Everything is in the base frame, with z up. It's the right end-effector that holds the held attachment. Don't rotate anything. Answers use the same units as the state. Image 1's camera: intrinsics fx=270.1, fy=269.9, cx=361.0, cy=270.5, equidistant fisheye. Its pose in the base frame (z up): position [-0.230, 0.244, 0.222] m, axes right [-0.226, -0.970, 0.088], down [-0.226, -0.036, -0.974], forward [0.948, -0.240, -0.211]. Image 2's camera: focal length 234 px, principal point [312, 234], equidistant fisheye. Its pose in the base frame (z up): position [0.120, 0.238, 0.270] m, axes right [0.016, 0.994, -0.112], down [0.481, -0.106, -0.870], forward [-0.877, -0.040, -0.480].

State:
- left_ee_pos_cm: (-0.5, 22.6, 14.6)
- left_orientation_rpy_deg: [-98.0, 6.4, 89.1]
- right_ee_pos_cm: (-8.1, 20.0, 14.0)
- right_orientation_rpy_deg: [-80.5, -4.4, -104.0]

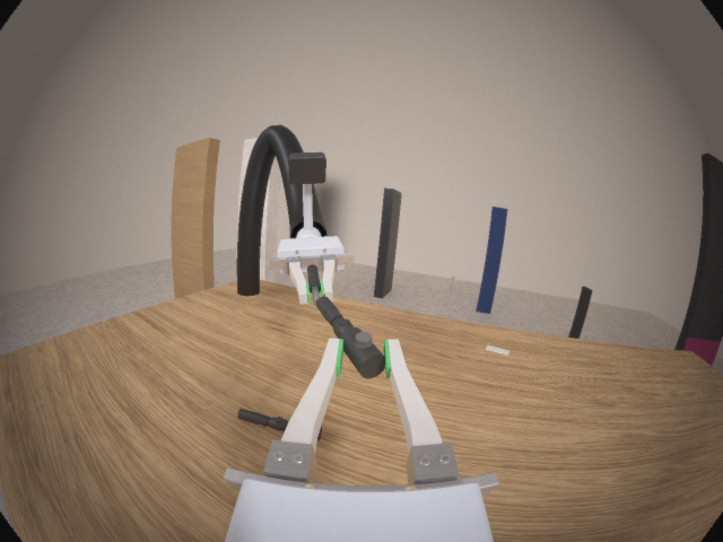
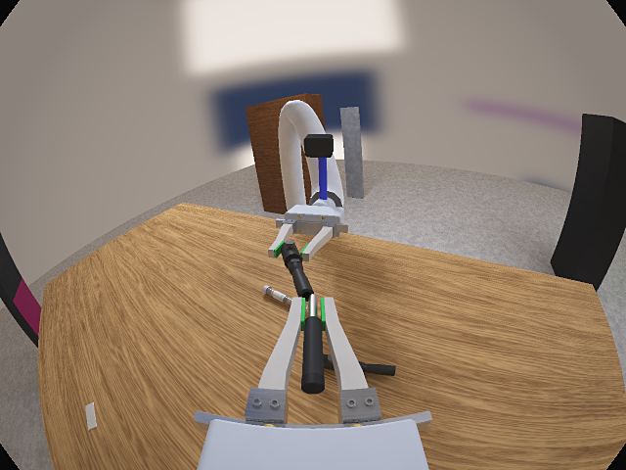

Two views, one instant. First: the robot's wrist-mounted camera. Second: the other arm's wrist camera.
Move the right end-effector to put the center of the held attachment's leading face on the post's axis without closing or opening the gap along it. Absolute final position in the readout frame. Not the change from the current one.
(-8.1, 20.5, 13.9)

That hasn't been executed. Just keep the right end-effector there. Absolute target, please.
(-8.1, 20.0, 14.0)
